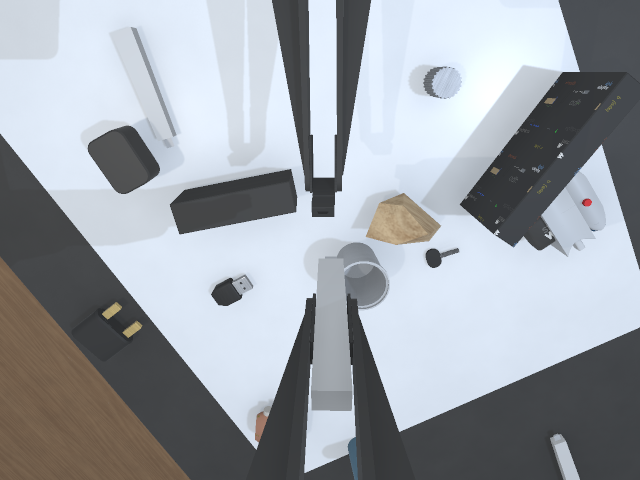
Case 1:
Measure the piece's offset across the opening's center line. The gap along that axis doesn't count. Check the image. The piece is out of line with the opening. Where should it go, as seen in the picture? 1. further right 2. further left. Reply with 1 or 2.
2
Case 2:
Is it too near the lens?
No
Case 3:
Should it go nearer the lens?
Yes
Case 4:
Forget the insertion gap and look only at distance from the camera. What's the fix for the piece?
Move it toward the camera.
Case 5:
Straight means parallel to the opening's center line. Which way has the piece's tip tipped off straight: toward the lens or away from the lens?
Away from the lens, by 15°.
